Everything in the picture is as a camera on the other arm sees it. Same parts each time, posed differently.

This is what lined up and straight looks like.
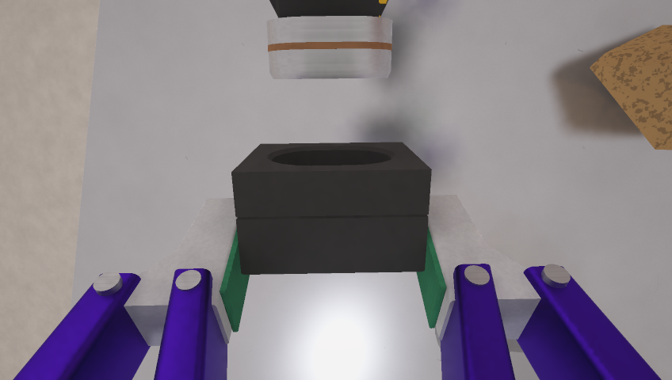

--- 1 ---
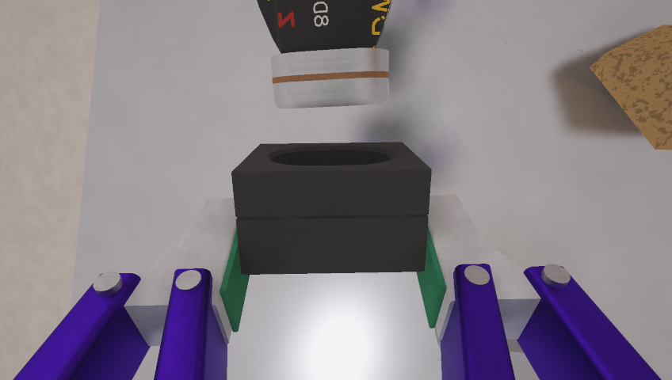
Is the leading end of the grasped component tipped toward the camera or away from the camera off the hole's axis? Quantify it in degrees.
3.0 degrees toward
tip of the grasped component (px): x=331, y=105
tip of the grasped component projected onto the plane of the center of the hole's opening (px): x=332, y=151
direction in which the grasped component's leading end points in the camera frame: [0.05, 0.97, 0.25]

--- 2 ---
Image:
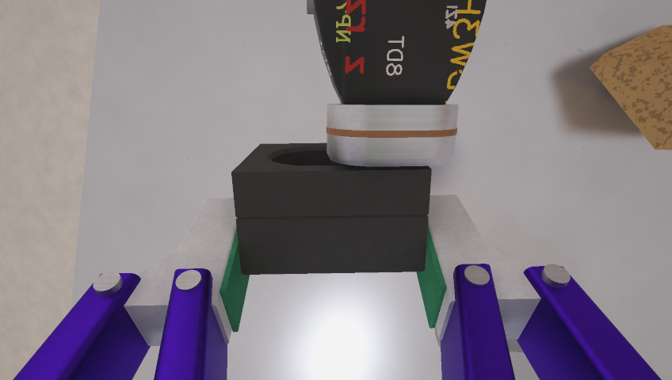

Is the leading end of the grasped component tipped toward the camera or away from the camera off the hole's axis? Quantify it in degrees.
3.2 degrees toward
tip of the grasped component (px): x=389, y=158
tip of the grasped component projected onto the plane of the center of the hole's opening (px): x=389, y=162
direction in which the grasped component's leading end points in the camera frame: [0.00, 0.97, 0.24]

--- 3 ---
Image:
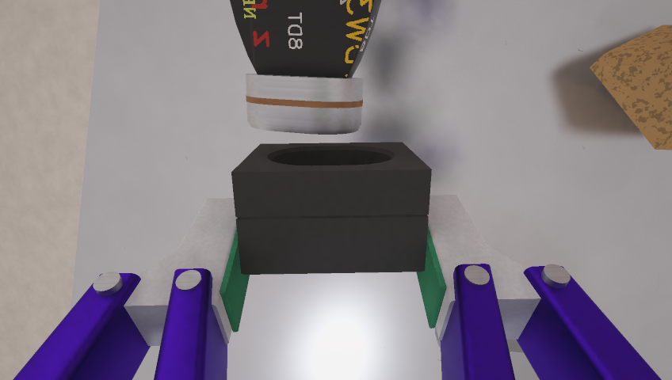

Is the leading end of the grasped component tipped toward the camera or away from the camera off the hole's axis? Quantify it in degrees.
1.2 degrees away
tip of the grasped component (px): x=304, y=126
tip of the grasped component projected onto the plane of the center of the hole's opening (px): x=305, y=153
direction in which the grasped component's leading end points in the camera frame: [-0.04, 0.95, 0.31]

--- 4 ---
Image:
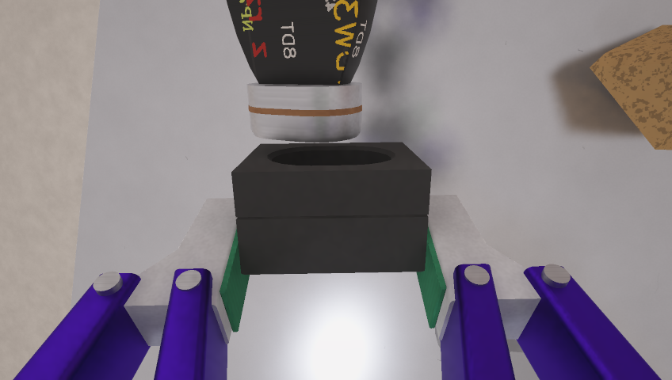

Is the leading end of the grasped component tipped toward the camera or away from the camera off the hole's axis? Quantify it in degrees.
2.2 degrees away
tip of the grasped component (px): x=305, y=133
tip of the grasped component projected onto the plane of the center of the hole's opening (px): x=306, y=153
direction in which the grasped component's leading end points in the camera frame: [0.01, 0.94, 0.33]

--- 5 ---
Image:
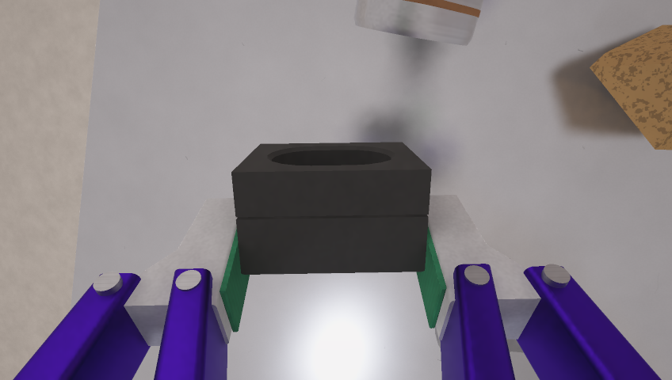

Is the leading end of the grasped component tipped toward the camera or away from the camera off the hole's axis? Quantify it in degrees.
7.7 degrees away
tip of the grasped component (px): x=412, y=35
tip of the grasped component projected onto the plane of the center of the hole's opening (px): x=406, y=155
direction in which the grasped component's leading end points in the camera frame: [-0.17, 0.89, 0.43]
